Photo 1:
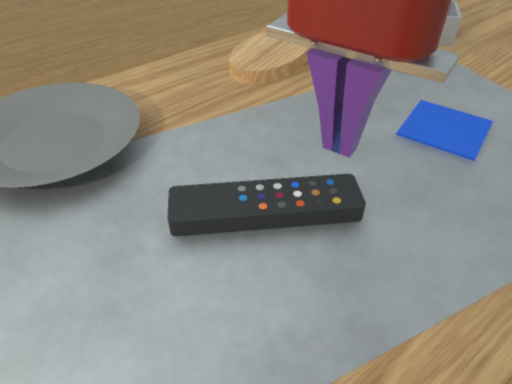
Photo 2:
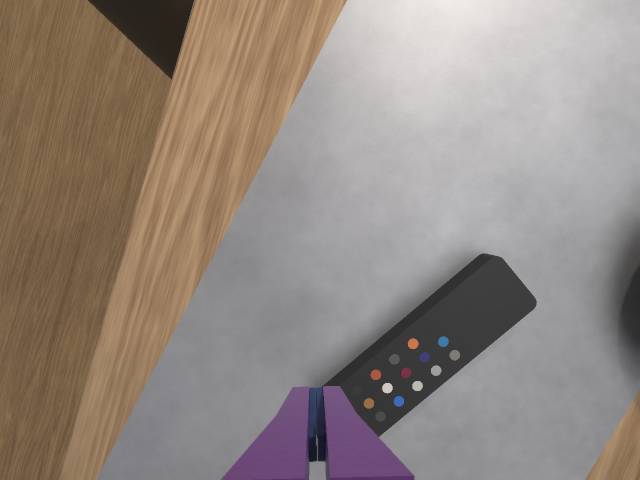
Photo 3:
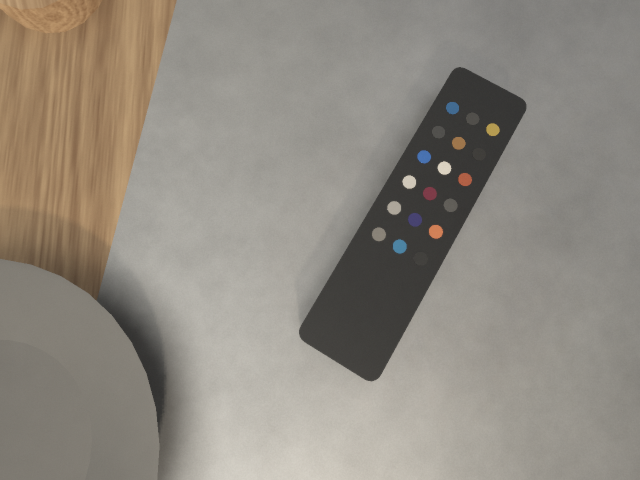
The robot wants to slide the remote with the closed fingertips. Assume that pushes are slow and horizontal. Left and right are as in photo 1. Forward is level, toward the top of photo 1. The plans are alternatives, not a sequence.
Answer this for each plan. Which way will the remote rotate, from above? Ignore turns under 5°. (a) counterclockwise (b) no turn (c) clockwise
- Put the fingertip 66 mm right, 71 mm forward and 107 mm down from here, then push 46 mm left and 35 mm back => c
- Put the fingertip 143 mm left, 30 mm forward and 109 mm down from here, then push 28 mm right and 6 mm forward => b
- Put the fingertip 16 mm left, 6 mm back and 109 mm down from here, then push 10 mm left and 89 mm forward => a
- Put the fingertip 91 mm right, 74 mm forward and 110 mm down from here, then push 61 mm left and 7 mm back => b
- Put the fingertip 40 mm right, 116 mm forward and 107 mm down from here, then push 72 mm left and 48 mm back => c
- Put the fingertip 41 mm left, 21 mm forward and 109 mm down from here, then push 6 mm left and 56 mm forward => c
